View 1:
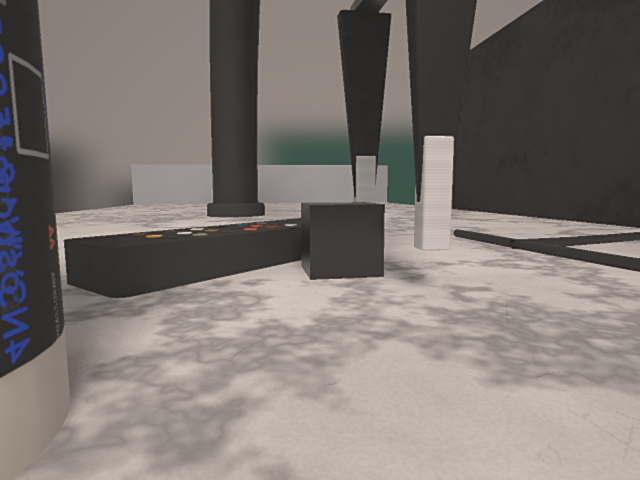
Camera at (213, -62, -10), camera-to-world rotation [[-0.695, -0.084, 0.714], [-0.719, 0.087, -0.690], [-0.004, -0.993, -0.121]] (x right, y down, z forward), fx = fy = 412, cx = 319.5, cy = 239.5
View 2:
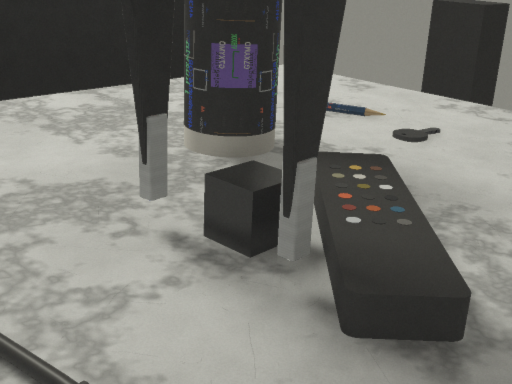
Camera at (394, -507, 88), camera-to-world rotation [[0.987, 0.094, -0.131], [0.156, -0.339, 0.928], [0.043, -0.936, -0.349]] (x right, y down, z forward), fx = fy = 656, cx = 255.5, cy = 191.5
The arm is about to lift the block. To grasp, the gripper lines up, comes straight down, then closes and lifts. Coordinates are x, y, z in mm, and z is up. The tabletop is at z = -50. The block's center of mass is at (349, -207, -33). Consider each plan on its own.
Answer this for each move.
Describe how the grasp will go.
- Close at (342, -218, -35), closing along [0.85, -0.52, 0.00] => It's held firmly, and lifts cleanly.
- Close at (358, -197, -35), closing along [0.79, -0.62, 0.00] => A finger hits the remote on the way in.
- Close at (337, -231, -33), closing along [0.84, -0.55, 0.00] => The fingers miss it, and close on air.
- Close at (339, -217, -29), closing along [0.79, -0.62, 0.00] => It's held firmly, and lifts cleanly.
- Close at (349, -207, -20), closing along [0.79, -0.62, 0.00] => It's held firmly, and lifts cleanly.
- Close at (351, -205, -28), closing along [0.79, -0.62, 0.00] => It's held firmly, and lifts cleanly.
